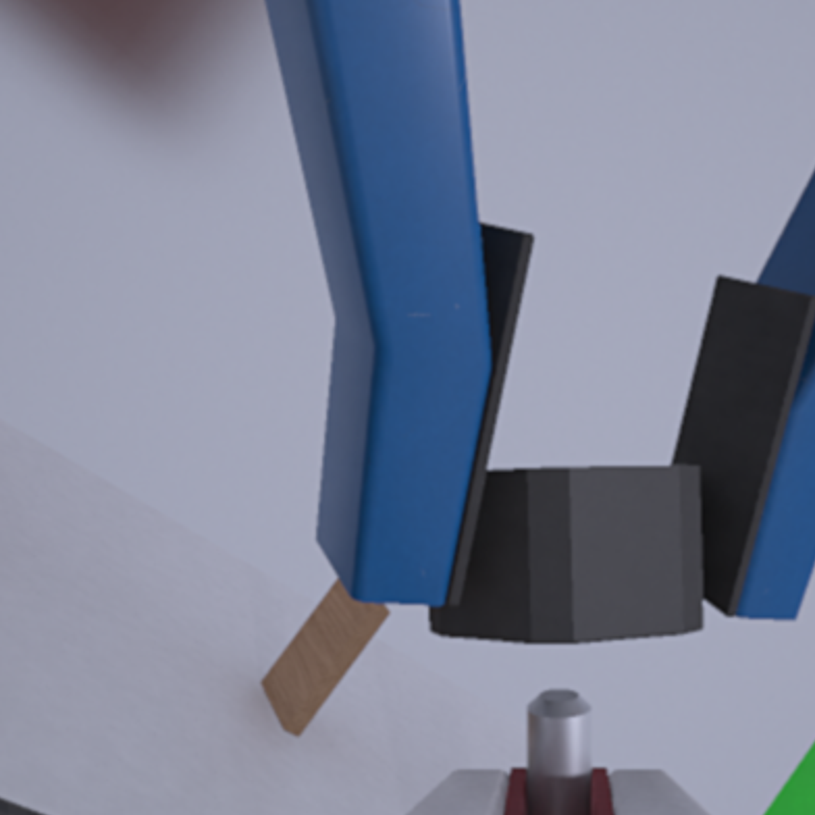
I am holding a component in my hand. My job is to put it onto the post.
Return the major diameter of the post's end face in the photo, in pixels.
39 px
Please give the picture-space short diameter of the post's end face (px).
13 px
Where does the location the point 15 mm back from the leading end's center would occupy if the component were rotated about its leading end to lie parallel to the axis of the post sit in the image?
(570, 494)
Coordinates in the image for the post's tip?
(559, 694)
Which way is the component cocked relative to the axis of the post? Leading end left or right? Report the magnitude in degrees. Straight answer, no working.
Right, 1°
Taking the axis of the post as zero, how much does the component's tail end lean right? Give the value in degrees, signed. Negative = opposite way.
-1
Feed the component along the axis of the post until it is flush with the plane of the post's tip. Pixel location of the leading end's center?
(570, 688)
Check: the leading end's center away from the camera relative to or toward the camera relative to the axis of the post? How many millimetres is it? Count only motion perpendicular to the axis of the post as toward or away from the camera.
Away, 3 mm
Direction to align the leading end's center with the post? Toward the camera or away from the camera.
Toward
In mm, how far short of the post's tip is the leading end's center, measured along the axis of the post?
7 mm
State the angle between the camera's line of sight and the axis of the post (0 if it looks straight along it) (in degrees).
72°
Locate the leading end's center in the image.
(570, 624)
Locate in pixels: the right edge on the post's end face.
(578, 695)
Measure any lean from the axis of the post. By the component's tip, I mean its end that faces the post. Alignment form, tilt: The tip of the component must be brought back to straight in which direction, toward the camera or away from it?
The tip must be brought back 7° away from the camera.
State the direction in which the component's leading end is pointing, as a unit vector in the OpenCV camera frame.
[0.02, 1.00, -0.03]
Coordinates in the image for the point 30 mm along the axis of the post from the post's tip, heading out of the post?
(559, 427)
